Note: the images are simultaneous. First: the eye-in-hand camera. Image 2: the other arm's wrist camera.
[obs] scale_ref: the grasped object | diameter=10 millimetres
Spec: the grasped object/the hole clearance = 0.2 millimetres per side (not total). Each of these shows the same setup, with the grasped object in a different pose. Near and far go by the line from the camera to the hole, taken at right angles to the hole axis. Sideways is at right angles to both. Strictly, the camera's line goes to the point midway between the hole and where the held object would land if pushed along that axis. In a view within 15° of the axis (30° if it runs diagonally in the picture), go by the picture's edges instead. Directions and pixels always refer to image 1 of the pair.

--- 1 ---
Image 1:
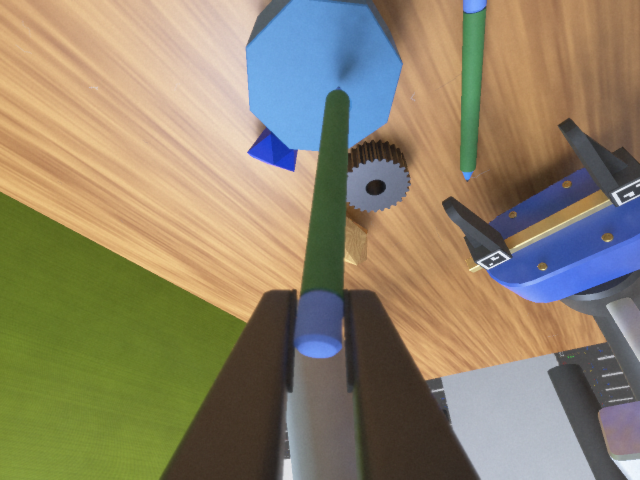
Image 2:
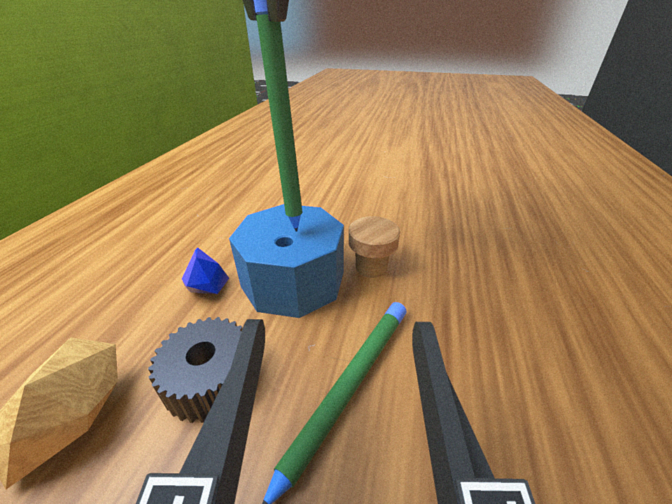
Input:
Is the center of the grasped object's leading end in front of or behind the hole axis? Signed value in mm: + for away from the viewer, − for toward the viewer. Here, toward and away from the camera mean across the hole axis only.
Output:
-9
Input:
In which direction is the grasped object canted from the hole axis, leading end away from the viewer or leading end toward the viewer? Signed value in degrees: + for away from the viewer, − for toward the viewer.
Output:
1
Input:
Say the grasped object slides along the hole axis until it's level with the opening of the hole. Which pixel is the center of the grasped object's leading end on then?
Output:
(338, 85)
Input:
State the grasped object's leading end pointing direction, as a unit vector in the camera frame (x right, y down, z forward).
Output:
[0.07, -0.75, 0.66]

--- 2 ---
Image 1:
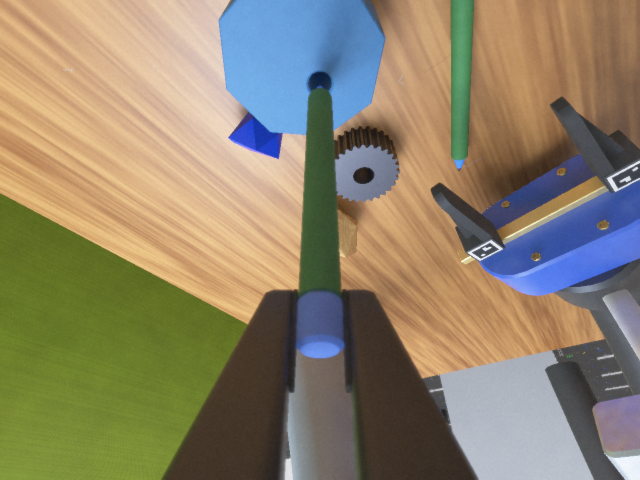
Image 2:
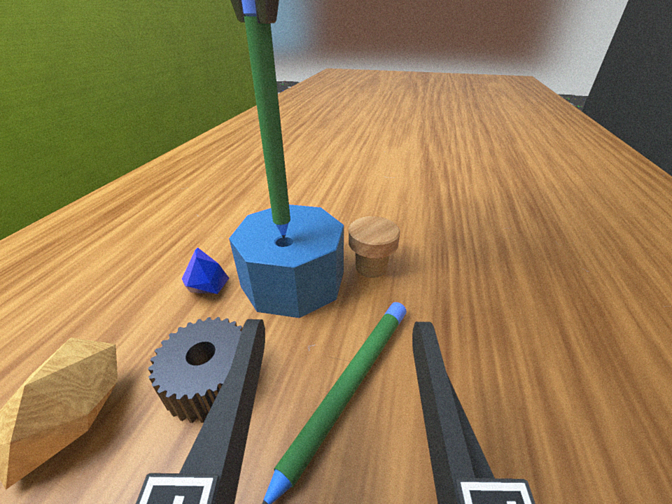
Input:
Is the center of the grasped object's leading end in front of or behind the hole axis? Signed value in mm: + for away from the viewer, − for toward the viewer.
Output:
0
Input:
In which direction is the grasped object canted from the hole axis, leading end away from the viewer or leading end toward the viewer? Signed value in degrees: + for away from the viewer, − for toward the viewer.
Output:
0
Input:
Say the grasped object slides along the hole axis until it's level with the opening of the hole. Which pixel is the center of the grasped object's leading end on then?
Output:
(320, 84)
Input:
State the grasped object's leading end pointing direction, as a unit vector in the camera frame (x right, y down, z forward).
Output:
[0.00, -0.75, 0.66]

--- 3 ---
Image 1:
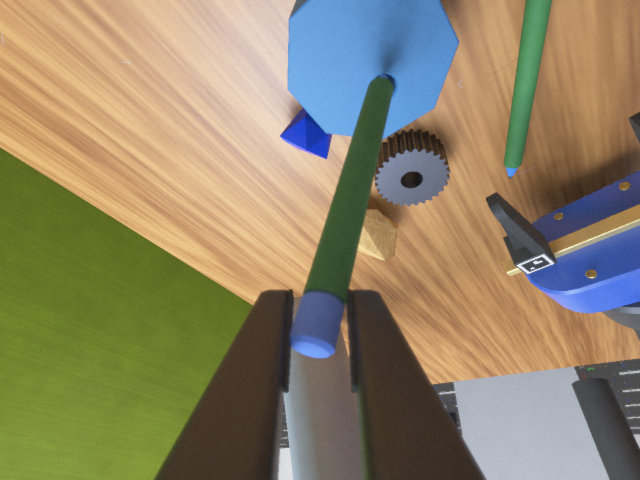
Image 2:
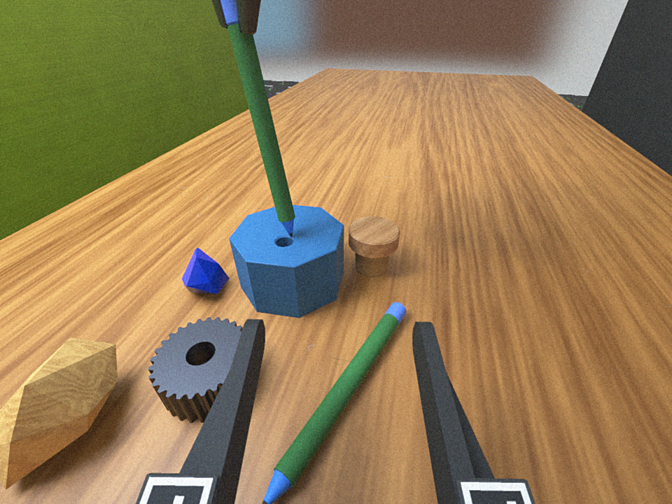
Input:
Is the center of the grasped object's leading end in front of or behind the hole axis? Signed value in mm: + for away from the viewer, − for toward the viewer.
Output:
-5
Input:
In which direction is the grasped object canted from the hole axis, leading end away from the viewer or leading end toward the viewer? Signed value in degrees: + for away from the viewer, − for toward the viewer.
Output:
0
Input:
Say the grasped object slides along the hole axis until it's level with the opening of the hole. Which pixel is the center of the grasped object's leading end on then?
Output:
(384, 74)
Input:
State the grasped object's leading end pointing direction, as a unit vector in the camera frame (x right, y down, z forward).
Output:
[0.24, -0.77, 0.59]

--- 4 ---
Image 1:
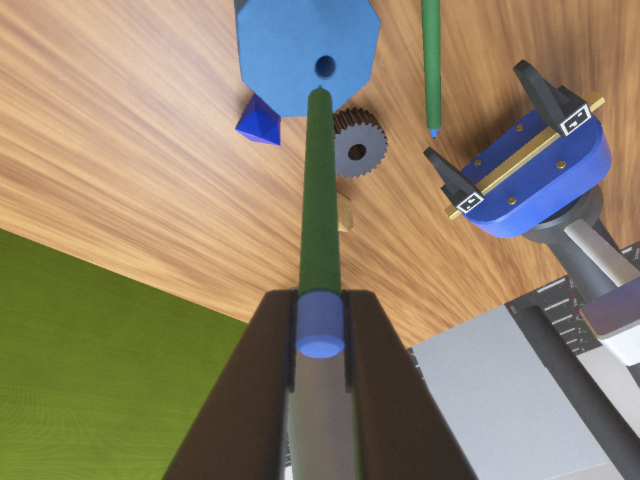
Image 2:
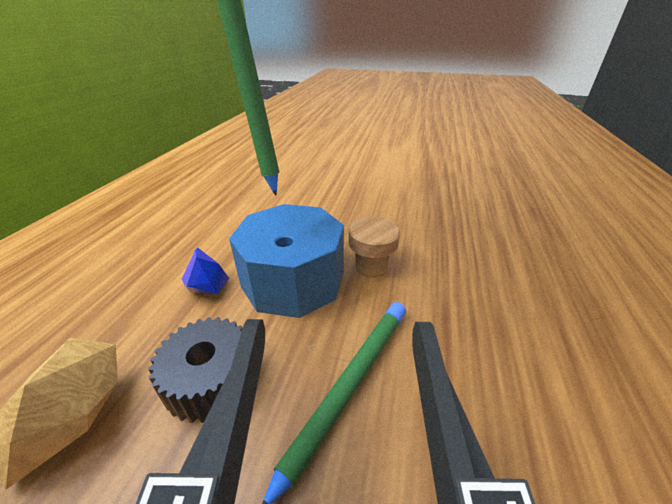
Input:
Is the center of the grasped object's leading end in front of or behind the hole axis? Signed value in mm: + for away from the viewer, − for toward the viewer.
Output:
-6
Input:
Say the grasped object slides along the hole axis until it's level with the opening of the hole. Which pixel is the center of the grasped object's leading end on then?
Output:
(309, 63)
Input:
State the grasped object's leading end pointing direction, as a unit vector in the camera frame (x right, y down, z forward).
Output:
[0.00, -0.75, 0.66]

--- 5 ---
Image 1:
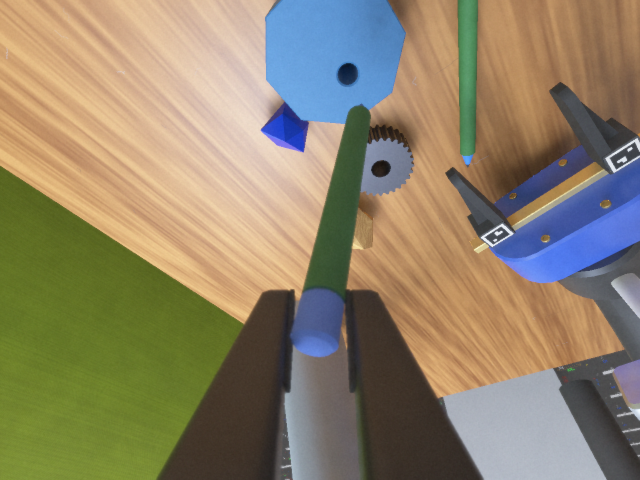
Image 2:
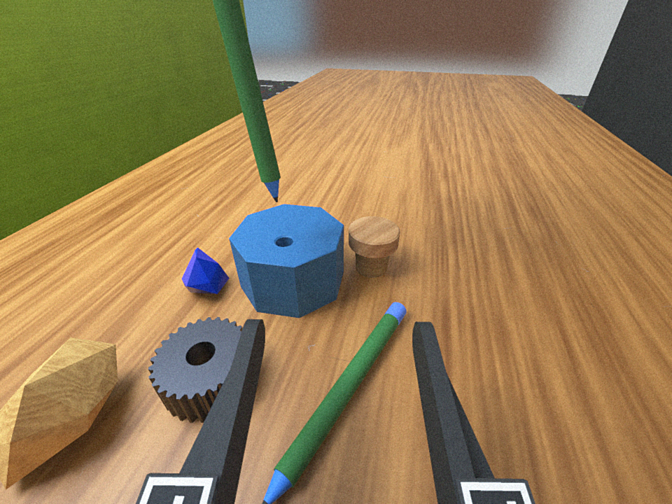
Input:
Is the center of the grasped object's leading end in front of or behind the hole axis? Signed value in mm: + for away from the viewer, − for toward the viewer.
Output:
5
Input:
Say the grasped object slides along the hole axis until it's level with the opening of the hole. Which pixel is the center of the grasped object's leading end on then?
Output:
(356, 83)
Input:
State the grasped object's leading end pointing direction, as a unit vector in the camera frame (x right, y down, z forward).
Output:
[0.17, -0.69, 0.70]

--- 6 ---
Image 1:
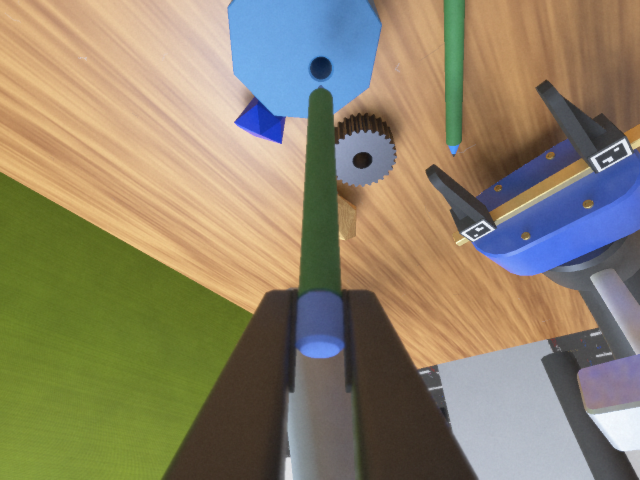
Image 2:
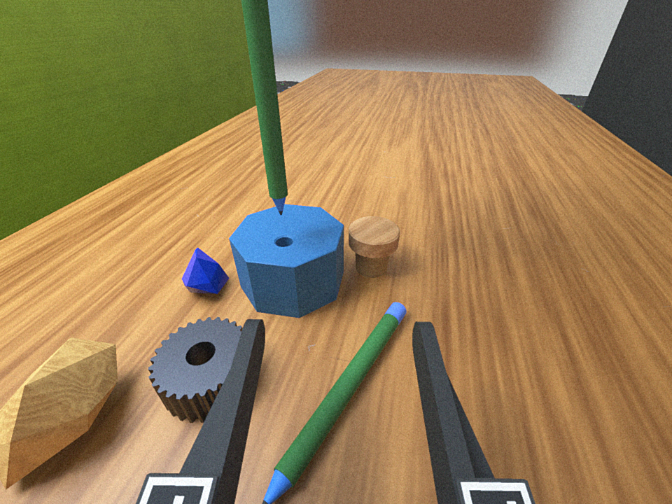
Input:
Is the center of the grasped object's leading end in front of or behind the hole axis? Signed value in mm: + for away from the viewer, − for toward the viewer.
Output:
0
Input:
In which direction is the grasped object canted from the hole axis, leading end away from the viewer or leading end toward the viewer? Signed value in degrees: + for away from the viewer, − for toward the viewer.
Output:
0
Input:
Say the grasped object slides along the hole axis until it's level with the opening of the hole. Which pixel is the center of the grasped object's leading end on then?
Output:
(320, 68)
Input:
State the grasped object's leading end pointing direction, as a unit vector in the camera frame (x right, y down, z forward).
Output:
[0.00, -0.75, 0.66]
